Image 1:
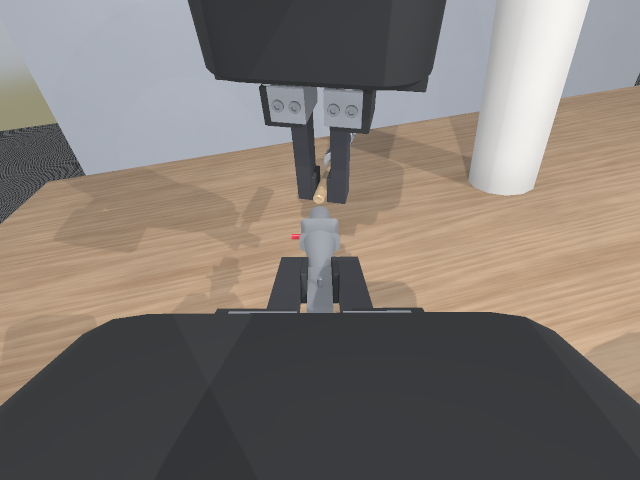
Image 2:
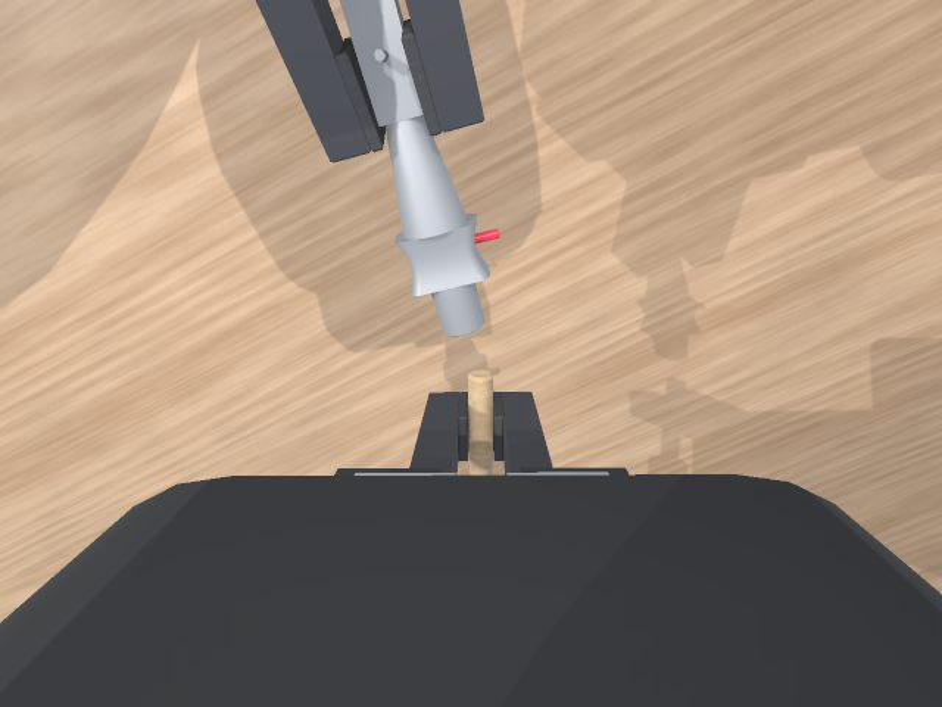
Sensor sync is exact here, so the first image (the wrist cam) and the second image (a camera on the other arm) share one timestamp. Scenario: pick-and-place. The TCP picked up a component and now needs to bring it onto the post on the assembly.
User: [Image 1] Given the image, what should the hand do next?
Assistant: Tilt the component's back end 10.3° left and 11.2° away from the camera, pivoting on its leading end. Move the component 3.6 mm left and 1.7 mm away from the camera. Then push it straight on.
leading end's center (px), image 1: (319, 214)
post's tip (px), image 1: (318, 200)
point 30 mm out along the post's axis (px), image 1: (303, 235)
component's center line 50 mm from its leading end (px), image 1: (319, 278)
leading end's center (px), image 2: (464, 325)
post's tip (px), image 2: (480, 373)
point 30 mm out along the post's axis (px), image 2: (479, 255)
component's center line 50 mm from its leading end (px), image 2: (399, 103)
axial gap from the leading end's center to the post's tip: 13.0 mm
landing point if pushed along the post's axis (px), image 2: (465, 374)
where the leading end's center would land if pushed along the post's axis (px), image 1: (324, 200)
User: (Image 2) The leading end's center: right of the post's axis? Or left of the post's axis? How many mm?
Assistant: left, 3.9 mm
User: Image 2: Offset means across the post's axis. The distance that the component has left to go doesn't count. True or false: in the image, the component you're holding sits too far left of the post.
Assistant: True
